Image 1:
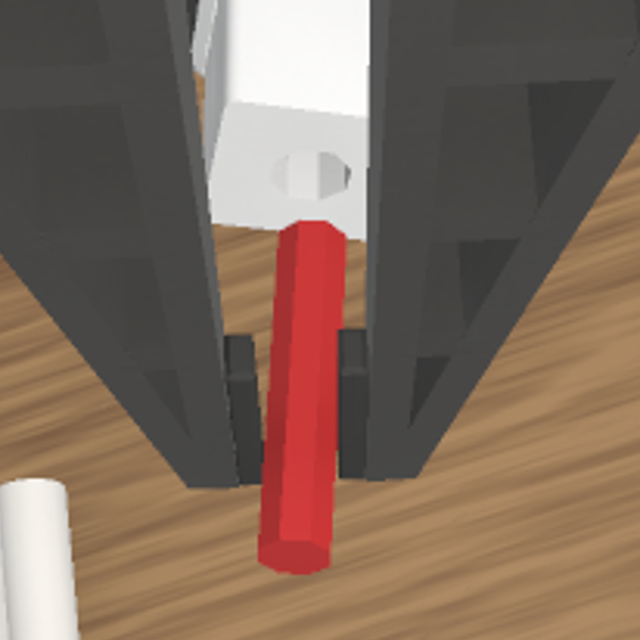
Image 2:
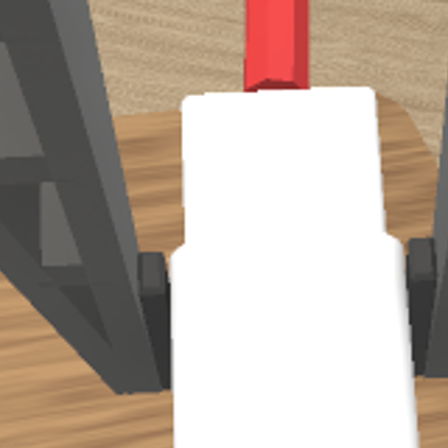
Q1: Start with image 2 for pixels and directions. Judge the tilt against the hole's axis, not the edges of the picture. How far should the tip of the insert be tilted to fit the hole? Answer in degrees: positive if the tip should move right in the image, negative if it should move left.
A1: +3.3°
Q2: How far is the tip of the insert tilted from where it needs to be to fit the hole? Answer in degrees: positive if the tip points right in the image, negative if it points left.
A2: -3.3°
